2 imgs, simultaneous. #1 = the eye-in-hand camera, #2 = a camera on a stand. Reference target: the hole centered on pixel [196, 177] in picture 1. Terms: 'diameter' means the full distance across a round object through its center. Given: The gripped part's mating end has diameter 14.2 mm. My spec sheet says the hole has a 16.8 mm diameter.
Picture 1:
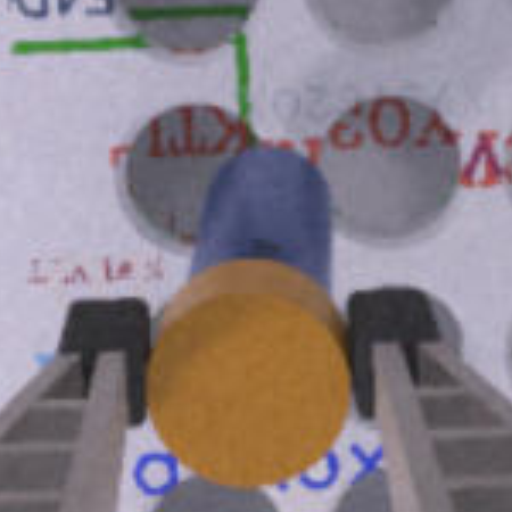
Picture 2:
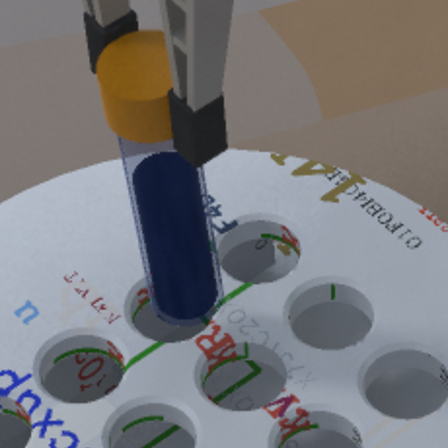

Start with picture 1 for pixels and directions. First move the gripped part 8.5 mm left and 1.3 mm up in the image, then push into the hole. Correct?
Not yet. Tilt the gripped part's rear end 2° up in the image, pivoting on its tip. Then make that move, and slide it straight in.
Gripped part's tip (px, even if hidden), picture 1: x=269, y=206
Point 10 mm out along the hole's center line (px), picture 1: x=193, y=193
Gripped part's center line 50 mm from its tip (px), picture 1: x=254, y=338
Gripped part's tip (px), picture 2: x=187, y=300
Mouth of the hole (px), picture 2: x=171, y=305
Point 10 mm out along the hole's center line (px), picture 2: x=167, y=273
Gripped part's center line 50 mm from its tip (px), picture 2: x=155, y=123
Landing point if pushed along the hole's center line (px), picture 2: x=191, y=335
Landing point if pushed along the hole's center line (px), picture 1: x=270, y=188
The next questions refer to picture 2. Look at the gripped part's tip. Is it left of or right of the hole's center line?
Right
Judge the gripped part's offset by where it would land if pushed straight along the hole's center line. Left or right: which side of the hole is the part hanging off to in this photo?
right
